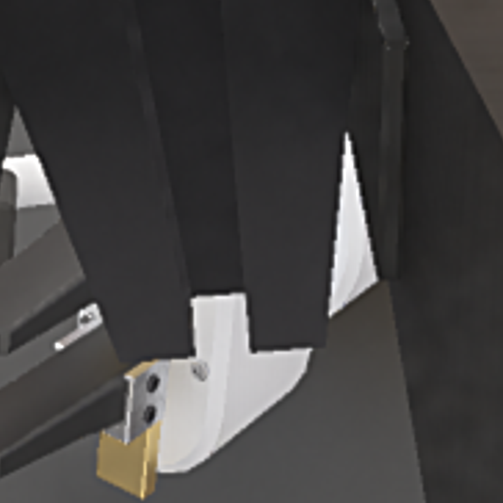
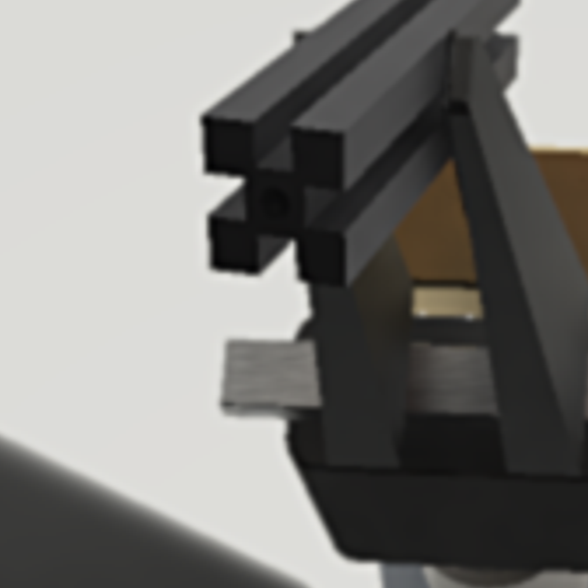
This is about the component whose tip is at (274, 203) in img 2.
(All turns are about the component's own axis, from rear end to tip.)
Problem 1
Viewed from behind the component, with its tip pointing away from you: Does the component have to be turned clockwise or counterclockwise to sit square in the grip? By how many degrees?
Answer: 4° clockwise
